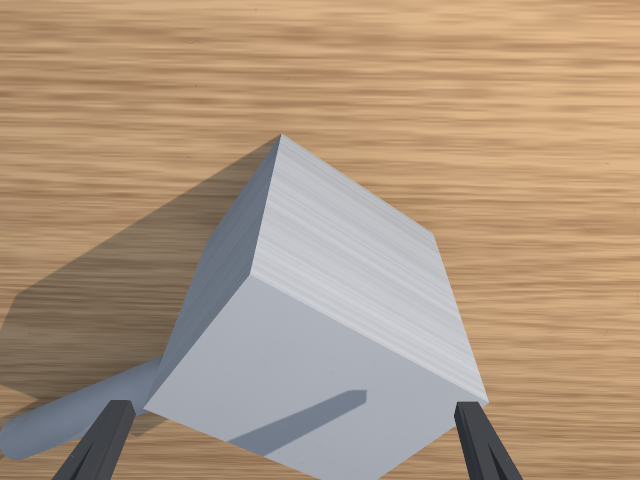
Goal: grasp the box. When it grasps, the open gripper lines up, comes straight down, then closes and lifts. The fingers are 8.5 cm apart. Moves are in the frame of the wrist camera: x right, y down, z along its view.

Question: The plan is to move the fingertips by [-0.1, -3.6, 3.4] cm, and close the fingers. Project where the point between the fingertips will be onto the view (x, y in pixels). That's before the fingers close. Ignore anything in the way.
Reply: [296, 264]

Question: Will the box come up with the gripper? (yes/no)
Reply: no
